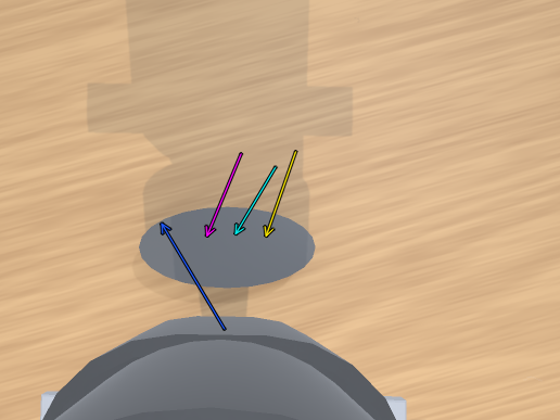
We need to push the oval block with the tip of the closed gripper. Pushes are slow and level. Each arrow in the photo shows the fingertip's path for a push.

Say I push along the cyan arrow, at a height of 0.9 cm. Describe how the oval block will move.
It slides along with almost no turn.
